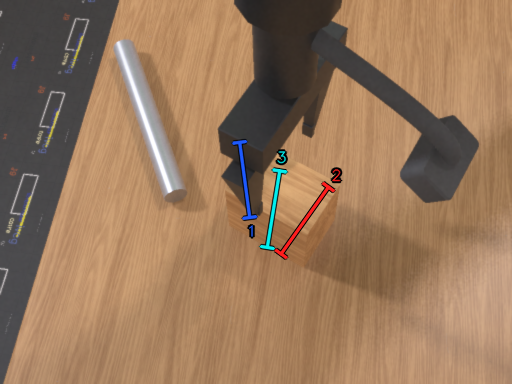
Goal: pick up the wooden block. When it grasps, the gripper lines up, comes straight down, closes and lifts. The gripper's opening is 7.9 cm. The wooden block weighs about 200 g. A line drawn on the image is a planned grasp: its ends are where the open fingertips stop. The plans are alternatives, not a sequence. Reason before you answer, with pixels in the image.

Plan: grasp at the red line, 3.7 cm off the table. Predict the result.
Open fingertips: [281, 253] and [328, 187]
Way in: clear.
The fingers overlap it by 3.4 cm from their tips.
Width at the pads: 5.6 cm
Once gripped, the pads press on it head-on.
Weight: about 200 g
Center of mass: [282, 205], 2.5 cm horizontally from the middle of where it's gripped
The pads can hold that.
Answer: It's held firmly, and lifts cleanly.

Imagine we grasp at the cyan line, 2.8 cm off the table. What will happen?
Open fingertips: [267, 247] and [279, 170]
Way in: clear.
The fingers overlap it by 4.3 cm from their tips.
Width at the pads: 6.4 cm
Once gripped, the pads press on it about 20° from head-on.
Weight: about 200 g
Center of mass: [282, 205], 0.8 cm horizontally from the middle of where it's gripped
The pads can hold that.
Answer: It's held firmly, and lifts cleanly.
